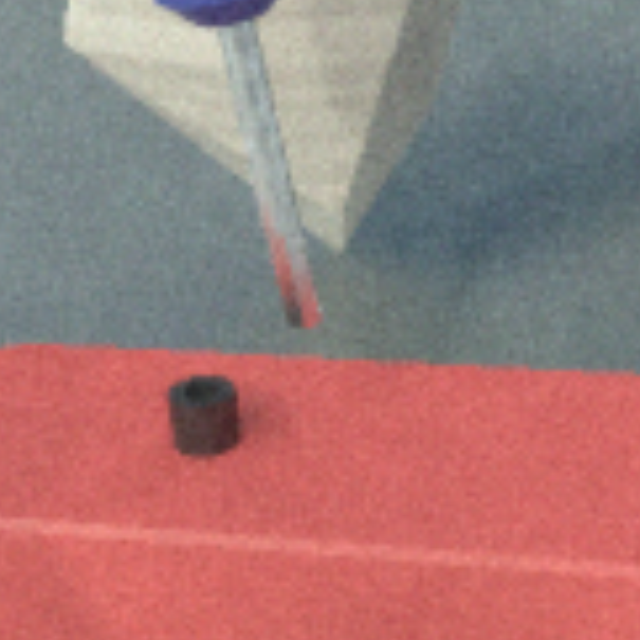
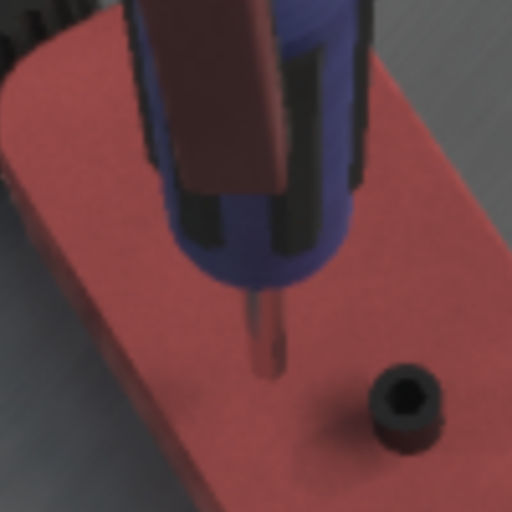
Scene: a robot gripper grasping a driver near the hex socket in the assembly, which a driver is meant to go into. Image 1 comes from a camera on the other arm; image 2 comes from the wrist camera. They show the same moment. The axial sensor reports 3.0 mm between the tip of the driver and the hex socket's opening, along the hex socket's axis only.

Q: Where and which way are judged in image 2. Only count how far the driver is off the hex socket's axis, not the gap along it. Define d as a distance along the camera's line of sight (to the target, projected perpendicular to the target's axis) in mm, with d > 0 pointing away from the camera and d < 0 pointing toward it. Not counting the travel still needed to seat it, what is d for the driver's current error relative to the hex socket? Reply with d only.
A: 4

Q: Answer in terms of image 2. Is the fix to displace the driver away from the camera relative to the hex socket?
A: No

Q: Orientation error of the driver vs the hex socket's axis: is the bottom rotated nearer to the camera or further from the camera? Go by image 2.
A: further

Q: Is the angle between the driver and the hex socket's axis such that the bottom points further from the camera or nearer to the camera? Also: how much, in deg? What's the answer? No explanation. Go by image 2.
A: 7 degrees further

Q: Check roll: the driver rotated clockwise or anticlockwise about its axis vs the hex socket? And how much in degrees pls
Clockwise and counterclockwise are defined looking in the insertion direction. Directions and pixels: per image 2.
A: Can't tell exactly from this view: somewhere between 37 degrees clockwise and 5 degrees clockwise. A closer look or another angle would help.

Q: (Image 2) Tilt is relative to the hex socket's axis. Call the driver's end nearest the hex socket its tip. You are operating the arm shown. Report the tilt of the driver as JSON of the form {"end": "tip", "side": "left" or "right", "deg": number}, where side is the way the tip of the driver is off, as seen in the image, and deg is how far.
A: {"end": "tip", "side": "left", "deg": 4}

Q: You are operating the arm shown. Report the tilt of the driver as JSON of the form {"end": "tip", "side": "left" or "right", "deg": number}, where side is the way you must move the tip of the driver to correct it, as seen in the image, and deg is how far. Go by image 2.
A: {"end": "tip", "side": "right", "deg": 4}

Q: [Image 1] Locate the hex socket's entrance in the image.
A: (201, 390)

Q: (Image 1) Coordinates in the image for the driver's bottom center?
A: (305, 322)

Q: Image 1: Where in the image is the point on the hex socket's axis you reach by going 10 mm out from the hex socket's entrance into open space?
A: (191, 292)

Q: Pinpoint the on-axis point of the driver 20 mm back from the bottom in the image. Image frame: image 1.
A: (259, 127)

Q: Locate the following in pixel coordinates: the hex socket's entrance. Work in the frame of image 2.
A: (405, 397)

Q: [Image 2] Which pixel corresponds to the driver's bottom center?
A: (267, 363)

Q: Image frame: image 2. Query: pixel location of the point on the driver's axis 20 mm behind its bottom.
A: (263, 276)

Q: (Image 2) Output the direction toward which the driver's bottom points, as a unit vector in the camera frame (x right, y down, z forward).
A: [-0.07, 0.17, 0.98]

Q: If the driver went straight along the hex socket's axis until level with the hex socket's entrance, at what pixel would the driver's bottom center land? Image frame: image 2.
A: (271, 378)

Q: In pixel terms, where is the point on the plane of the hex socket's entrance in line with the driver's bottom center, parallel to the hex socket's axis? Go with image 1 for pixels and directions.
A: (307, 351)
